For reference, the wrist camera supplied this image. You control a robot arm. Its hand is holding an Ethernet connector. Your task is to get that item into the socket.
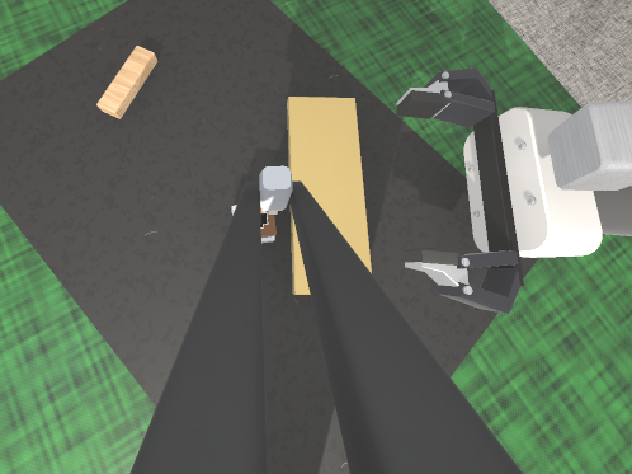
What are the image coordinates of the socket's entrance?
(257, 219)
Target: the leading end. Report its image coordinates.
(272, 205)
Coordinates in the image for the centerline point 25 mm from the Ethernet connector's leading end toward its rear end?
(274, 194)
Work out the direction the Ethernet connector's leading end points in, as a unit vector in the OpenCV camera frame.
[-0.02, 0.29, 0.96]
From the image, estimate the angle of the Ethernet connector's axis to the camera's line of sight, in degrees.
13
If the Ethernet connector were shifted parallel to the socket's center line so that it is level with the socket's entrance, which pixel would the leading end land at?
(260, 215)
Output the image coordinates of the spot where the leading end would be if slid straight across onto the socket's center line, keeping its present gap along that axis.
(268, 210)
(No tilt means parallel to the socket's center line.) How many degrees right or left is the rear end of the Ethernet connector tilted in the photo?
11° left.
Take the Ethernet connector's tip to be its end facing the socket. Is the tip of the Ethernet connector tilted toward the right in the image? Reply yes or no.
yes
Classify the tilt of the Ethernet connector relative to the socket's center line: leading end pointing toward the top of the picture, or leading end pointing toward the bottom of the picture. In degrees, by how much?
1° down
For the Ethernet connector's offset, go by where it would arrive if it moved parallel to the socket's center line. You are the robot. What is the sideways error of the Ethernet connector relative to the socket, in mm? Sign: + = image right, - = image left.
+2.0 mm
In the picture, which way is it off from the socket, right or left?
right
